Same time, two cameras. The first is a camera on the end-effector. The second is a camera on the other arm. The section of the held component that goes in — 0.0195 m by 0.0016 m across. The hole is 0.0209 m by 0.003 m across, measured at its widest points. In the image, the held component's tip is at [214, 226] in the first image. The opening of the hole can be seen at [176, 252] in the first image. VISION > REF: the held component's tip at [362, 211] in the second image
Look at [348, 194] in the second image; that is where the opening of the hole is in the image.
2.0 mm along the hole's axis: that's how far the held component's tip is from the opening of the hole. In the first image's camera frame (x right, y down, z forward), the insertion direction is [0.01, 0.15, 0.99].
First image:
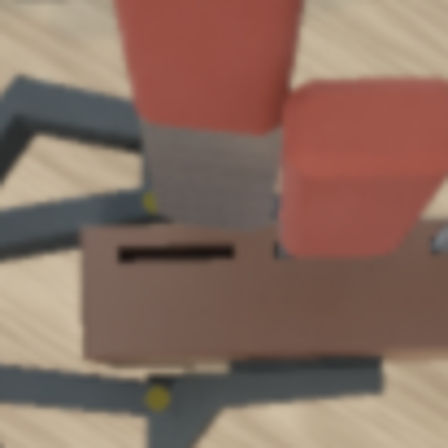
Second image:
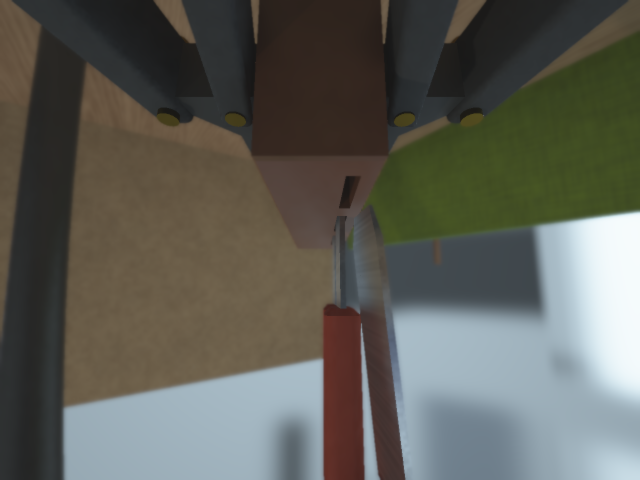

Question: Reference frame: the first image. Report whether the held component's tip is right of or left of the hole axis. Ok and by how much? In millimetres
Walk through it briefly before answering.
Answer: Tip at [214, 226], hole at [176, 252]
Gap along the axis ≈ 2.0 mm
Pushed straight in, it lands at [215, 228]
Its miss has a component of 38.8 px right
Scale that way ≈ 5.56 px/mm
Offset = 38.8 / 5.56 = 7.0 mm
So: 7.0 mm right
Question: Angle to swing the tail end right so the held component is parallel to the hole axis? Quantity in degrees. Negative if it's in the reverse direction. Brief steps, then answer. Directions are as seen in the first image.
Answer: Tip at [214, 226]
50 mm back along its center line: [212, 136]
If it were straight, that would be at [197, 168]
The difference has a component of 15.1 px right
At about 7.26 px/mm, that's 15.1 / 7.26 = 2.1 mm
Its tail end leans asin(2.1 / 50) = 2° that way, so its tip points left
So: -2
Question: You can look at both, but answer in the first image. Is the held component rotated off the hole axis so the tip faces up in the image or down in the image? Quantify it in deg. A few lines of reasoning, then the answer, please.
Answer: Tip at [214, 226]
50 mm back along its center line: [212, 136]
If it were straight, that would be at [197, 168]
The difference has a component of 32.9 px up in the image
At about 7.18 px/mm, that's 32.9 / 7.18 = 4.6 mm
Its tail end leans asin(4.6 / 50) = 5° that way, so its tip points down in the image
So: 5 deg down
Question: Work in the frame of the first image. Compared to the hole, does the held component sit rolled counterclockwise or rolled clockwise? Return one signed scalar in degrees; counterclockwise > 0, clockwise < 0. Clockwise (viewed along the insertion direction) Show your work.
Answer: Across its tip, its midline runs from [178, 222] to [251, 230]
Matched to the hole, that would run from [177, 227] to [251, 225]
So it's rolled about 8° clockwise
So: -8
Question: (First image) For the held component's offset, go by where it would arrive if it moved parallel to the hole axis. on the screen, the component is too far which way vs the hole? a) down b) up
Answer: b
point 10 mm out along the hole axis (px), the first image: [171, 244]
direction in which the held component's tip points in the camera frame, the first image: [-0.03, 0.24, 0.97]
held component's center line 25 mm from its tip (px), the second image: [374, 312]
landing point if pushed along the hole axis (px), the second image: [362, 204]
